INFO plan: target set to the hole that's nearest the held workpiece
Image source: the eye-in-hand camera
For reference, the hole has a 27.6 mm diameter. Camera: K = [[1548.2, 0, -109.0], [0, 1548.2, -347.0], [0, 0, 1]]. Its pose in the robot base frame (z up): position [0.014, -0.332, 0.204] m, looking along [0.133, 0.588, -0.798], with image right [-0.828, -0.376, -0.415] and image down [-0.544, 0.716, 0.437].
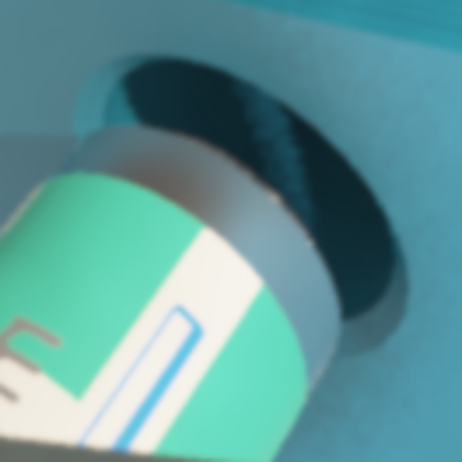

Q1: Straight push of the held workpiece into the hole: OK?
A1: Yes. It's lined up and straight, so guide it straight in.

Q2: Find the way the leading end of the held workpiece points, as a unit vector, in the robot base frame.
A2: [-0.19, -0.16, -0.97]

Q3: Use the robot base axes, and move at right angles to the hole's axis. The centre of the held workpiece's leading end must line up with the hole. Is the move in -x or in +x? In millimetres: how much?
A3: -x, 0.2 mm

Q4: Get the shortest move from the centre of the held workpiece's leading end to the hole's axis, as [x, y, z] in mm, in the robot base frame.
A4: [-0.2, 0.0, 0.0]

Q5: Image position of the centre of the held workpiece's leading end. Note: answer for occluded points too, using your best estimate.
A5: (205, 236)

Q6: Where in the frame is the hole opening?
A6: (229, 207)

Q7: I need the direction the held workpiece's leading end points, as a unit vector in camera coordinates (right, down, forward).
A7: [0.62, -0.44, 0.65]

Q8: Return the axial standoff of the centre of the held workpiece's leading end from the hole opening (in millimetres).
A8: 3.8 mm

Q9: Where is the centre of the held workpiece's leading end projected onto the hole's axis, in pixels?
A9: (207, 238)

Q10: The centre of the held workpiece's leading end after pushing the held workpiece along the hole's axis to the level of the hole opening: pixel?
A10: (227, 205)

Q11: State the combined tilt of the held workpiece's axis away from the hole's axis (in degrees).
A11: 0 deg
